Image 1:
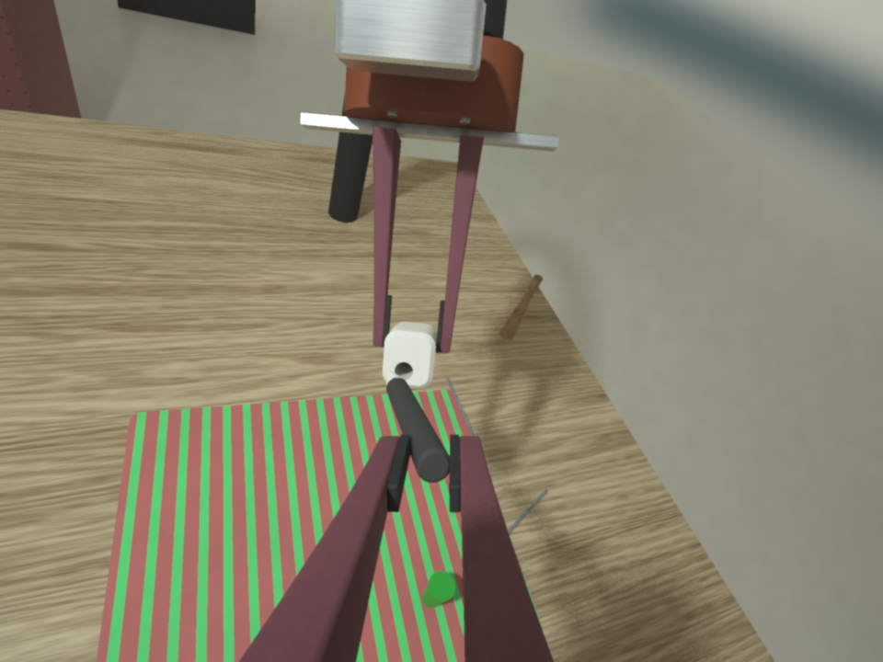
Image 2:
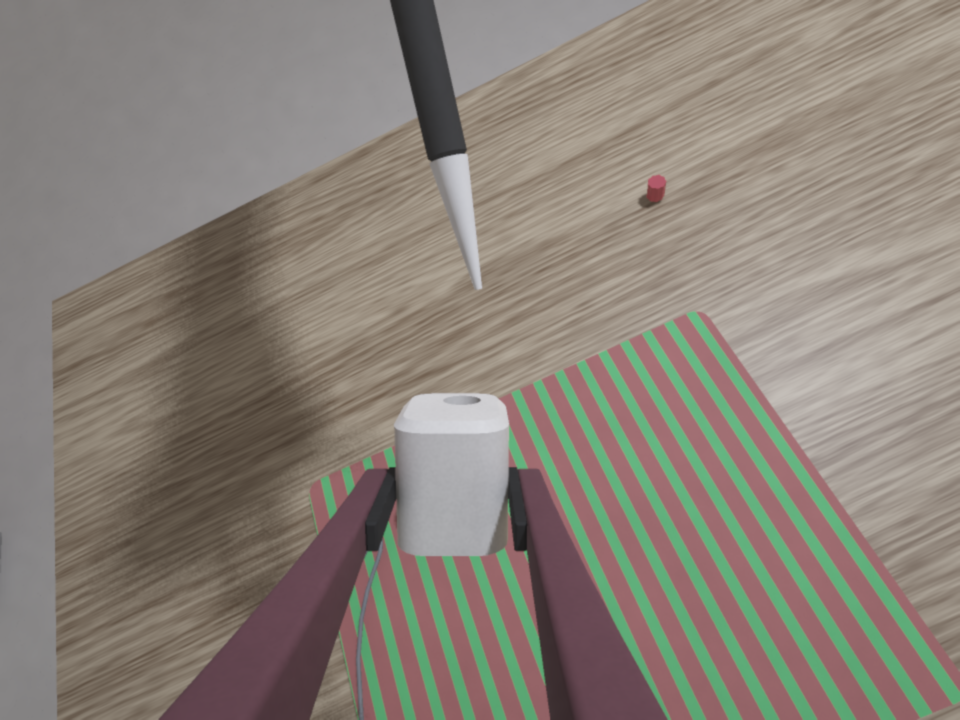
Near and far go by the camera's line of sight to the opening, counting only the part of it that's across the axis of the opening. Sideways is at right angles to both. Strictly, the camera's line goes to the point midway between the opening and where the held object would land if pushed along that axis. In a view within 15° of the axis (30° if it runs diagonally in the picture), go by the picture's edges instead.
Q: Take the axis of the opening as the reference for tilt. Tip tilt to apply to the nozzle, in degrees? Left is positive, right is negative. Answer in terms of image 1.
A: -11°

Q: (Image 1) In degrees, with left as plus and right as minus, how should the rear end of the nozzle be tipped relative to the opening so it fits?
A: +11°

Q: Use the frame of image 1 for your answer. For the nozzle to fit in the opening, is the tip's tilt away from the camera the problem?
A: Yes

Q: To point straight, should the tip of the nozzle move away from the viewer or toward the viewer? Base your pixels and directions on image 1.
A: toward

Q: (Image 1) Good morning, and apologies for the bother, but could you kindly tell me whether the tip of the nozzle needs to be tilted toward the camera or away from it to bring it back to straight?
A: Toward

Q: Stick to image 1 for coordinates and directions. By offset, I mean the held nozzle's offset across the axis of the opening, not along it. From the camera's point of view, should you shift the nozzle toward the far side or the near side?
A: The far side

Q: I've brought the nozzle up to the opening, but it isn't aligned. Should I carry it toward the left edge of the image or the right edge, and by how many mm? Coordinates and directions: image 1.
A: The right edge, 6.1 mm

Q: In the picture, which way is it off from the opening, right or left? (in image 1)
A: left

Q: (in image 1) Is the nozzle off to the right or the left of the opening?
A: It's off to the left.
